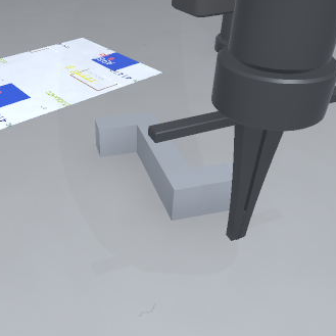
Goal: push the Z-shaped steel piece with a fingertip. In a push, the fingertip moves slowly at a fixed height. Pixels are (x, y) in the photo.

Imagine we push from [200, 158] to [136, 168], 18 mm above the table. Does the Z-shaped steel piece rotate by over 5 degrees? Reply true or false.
true
